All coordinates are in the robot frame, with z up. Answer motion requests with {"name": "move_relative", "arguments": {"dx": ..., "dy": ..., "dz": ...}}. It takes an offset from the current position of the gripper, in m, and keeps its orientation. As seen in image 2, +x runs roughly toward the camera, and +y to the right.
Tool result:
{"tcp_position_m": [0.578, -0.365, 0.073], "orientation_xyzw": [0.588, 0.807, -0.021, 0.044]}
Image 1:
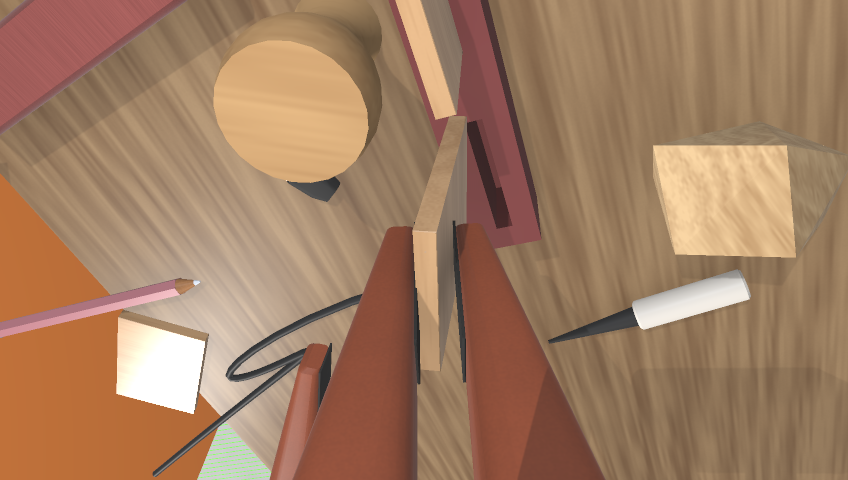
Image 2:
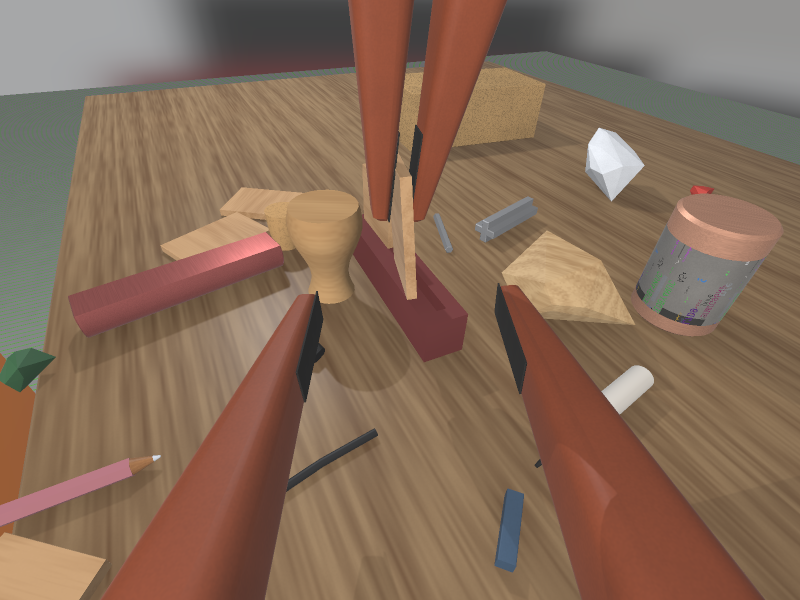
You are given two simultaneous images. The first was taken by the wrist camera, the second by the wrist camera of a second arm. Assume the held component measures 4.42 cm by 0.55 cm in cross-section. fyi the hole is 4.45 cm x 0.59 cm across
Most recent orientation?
[0.588, 0.807, -0.021, 0.044]
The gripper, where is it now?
[0.578, -0.365, 0.073]
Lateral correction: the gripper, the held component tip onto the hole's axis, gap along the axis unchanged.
{"name": "move_relative", "arguments": {"dx": 0.000, "dy": 0.011, "dz": 0.000}}
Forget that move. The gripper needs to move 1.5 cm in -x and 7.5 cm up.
{"name": "move_relative", "arguments": {"dx": -0.015, "dy": 0.000, "dz": 0.075}}
